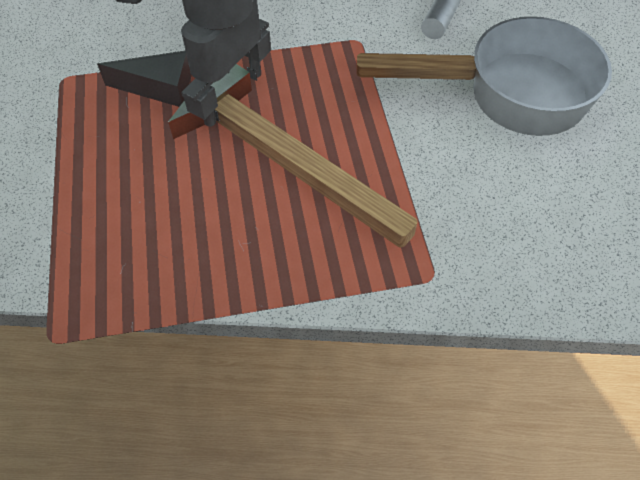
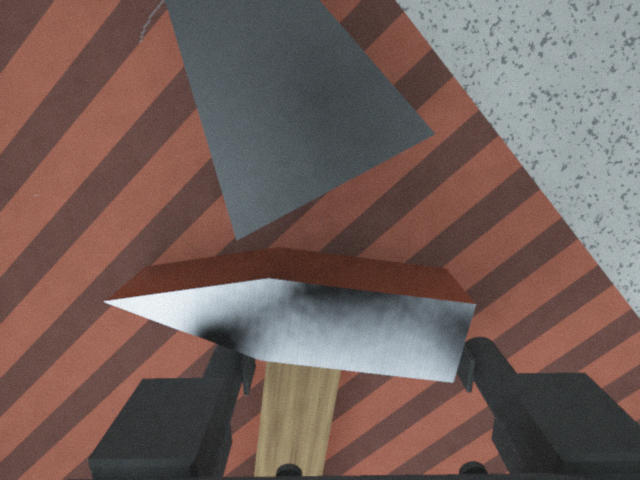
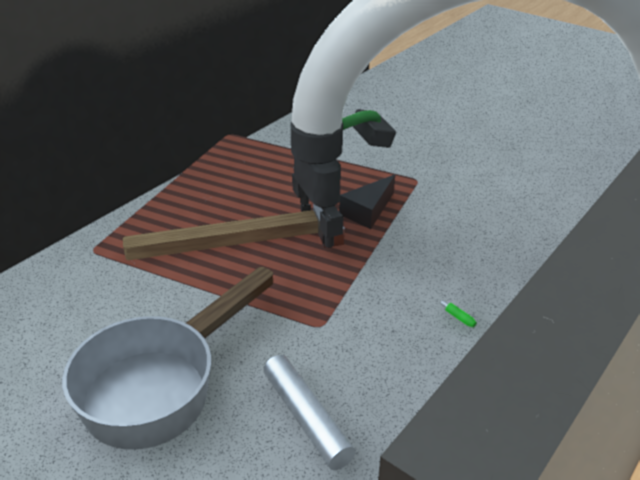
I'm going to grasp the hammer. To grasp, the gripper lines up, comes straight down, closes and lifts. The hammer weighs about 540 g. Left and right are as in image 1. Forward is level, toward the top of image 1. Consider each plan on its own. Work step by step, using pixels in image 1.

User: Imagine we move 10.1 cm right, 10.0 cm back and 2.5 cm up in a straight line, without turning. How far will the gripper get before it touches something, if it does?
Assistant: Path of the gripper's tip: [234, 98] to [328, 155]
Height above the table: 1.2 cm to 3.7 cm
Nothing is in the way.
Answer: All the way

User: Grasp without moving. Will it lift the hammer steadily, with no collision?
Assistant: Open fingertips: [214, 118] and [252, 79]
Their height above the table: 1.2 cm
Way in: clear.
The fingers overlap it by 1.5 cm from their tips.
Width at the pads: 5.9 cm
Once gripped, the pads press on it about 10° from head-on.
Weight: about 540 g
Center of mass: [226, 106], 1.6 cm horizontally from the middle of where it's gripped
The pads can hold that.
Answer: Yes

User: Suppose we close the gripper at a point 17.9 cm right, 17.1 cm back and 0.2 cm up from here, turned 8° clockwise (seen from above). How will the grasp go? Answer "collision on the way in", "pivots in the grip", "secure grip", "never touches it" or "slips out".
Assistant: Open fingertips: [390, 254] and [433, 207]
Their height above the table: 1.4 cm
Way in: clear.
The fingers overlap it by 0.6 cm from their tips.
Width at the pads: 2.3 cm
Once gripped, the pads press on it head-on.
Weight: about 540 g
Center of mass: [226, 106], 24.2 cm horizontally from the middle of where it's gripped
That's more twist than the pads can resist.
Answer: pivots in the grip

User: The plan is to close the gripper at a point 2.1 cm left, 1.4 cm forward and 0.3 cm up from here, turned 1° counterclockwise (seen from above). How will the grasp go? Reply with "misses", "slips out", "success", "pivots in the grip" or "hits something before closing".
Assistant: Open fingertips: [196, 107] and [233, 68]
Their height above the table: 1.5 cm
Way in: a finger hits the hammer at [187, 106].
Answer: hits something before closing

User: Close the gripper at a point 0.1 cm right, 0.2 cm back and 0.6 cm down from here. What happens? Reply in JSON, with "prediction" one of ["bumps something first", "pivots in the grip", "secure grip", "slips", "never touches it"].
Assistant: Open fingertips: [216, 124] and [253, 85]
Their height above the table: 0.6 cm
Way in: clear.
The fingers overlap it by 2.1 cm from their tips.
Width at the pads: 5.9 cm
Once gripped, the pads press on it about 10° from head-on.
Weight: about 540 g
Center of mass: [226, 106], 1.7 cm horizontally from the middle of where it's gripped
The pads can hold that.
Answer: {"prediction": "secure grip"}

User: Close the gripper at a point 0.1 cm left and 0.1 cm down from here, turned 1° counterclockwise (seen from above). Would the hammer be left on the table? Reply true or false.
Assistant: Open fingertips: [214, 119] and [251, 79]
Their height above the table: 1.1 cm
Way in: clear.
The fingers overlap it by 1.6 cm from their tips.
Width at the pads: 6.0 cm
Once gripped, the pads press on it about 10° from head-on.
Weight: about 540 g
Center of mass: [226, 106], 1.7 cm horizontally from the middle of where it's gripped
The pads can hold that.
Answer: false
